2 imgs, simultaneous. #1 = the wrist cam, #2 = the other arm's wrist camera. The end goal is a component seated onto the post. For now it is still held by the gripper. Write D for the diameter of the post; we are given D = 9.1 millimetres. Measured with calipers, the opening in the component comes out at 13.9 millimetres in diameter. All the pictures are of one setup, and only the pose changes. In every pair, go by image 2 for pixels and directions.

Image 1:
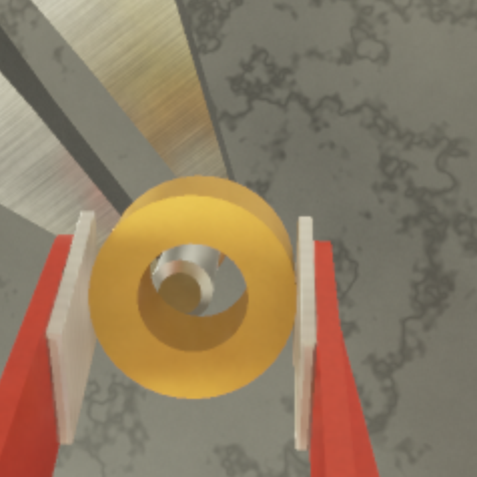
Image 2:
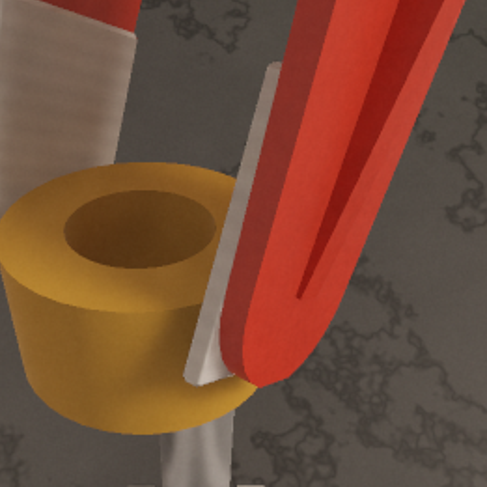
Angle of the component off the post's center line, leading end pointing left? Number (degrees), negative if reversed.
0
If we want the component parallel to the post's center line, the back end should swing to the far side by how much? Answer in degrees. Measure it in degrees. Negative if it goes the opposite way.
0
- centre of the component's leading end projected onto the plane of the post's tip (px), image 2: [149, 363]

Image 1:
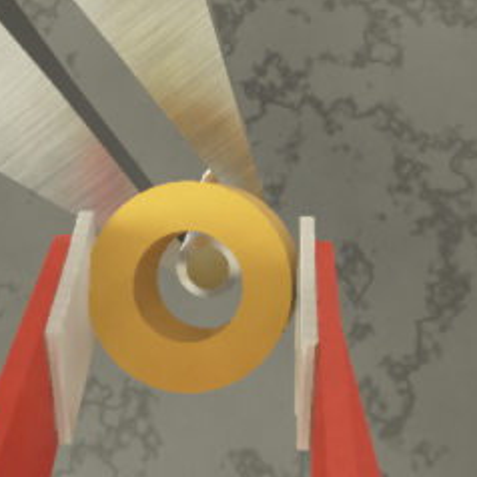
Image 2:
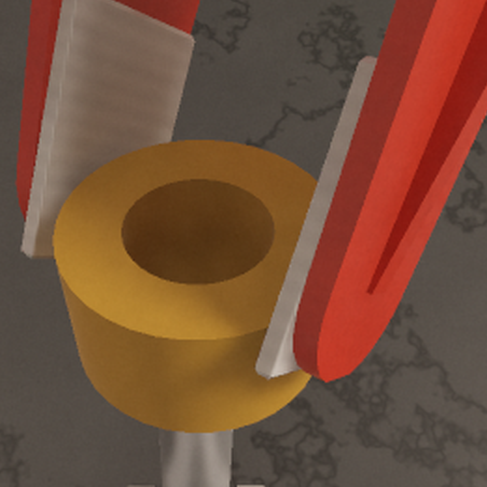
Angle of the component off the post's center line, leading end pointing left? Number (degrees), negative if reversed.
-1
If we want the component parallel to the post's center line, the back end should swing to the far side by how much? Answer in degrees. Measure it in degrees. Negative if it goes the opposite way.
11
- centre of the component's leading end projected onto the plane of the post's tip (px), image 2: [199, 351]

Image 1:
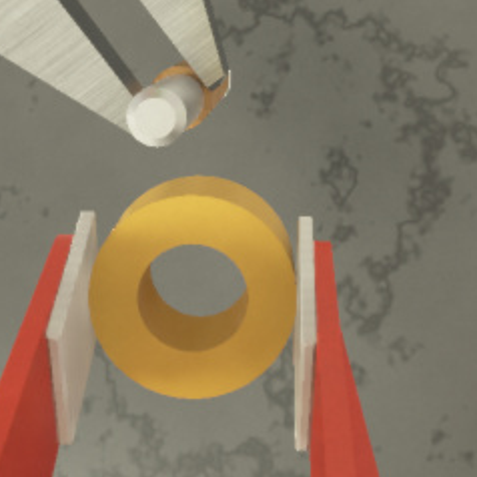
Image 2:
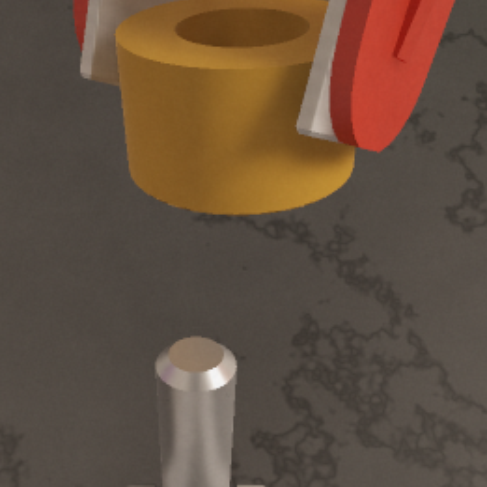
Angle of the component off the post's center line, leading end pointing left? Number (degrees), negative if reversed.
-2
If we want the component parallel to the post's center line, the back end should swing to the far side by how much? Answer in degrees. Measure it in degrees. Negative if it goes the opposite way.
-1
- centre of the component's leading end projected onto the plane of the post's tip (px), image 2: [235, 254]

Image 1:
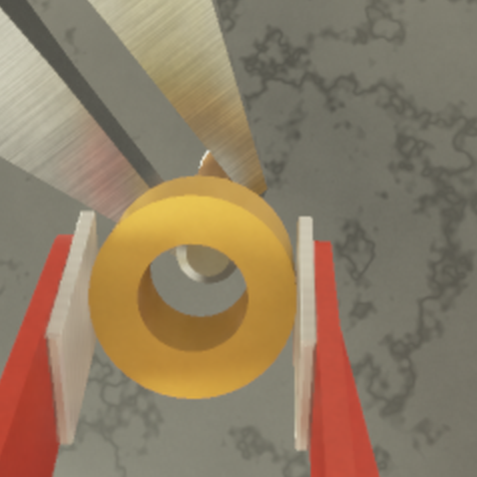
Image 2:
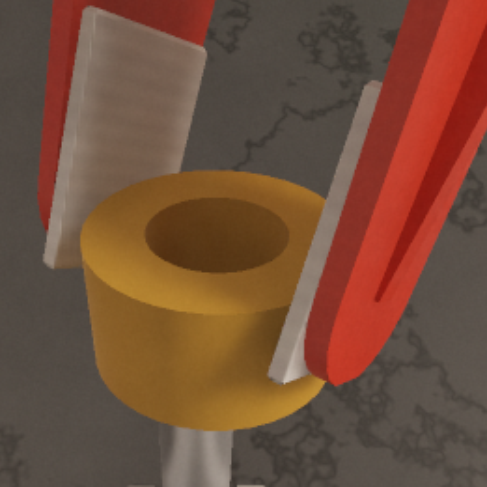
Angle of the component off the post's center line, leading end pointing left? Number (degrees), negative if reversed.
0
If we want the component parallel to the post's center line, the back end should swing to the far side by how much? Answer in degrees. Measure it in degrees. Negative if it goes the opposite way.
0
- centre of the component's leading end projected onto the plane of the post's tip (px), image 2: [213, 349]
